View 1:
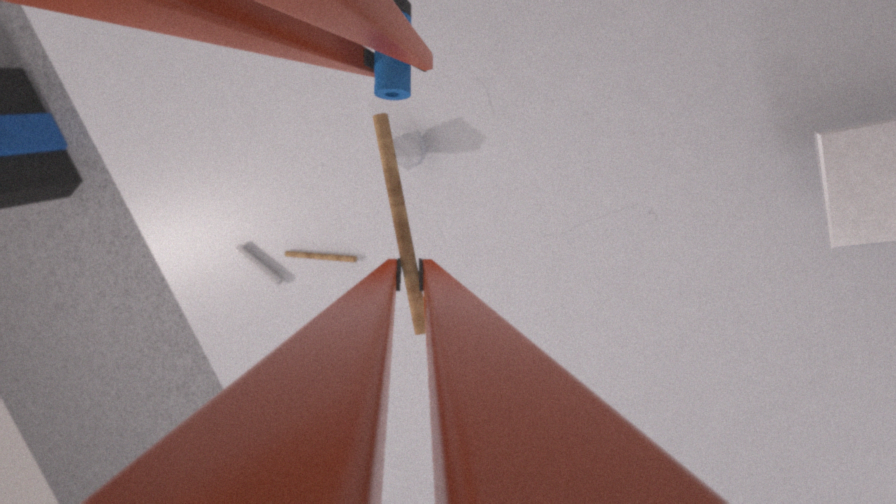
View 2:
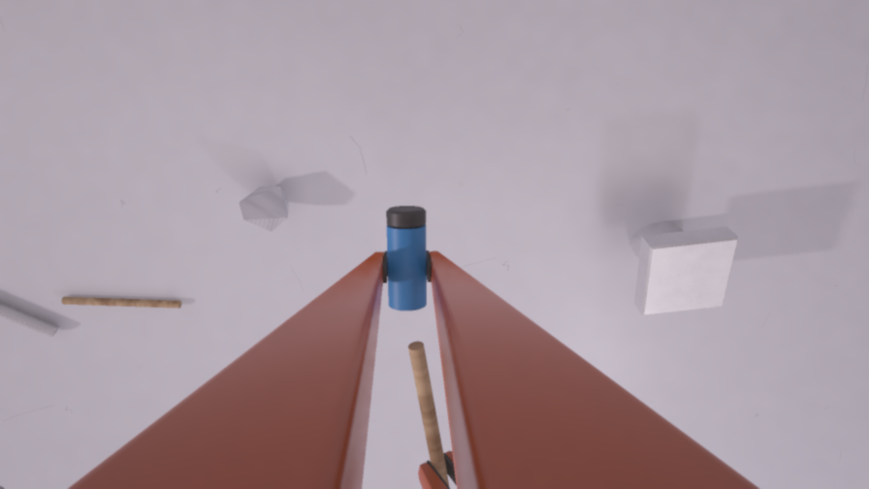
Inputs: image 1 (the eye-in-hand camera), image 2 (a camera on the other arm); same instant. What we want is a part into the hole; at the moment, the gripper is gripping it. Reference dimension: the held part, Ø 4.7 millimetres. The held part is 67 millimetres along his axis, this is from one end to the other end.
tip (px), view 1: [380, 115]
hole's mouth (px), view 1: [392, 94]
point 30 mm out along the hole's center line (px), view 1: [391, 188]
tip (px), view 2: [415, 345]
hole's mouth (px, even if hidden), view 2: [407, 304]
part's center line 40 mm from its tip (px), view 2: [435, 451]
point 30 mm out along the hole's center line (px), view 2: [408, 392]
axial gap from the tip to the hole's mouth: 9.3 mm
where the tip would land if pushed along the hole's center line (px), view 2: [415, 315]
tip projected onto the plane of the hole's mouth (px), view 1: [380, 84]
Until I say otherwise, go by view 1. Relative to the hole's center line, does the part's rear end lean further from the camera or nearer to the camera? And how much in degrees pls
further, 1 degree
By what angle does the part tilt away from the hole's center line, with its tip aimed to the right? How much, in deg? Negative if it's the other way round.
-11
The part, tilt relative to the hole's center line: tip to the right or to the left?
left
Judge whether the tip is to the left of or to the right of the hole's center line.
left
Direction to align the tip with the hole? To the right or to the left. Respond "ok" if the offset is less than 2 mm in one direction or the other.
right
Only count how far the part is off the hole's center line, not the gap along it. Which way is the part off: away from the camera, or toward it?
toward
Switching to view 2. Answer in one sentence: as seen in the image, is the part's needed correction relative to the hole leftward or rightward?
Its needed correction is leftward.
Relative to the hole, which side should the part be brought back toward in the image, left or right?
Left
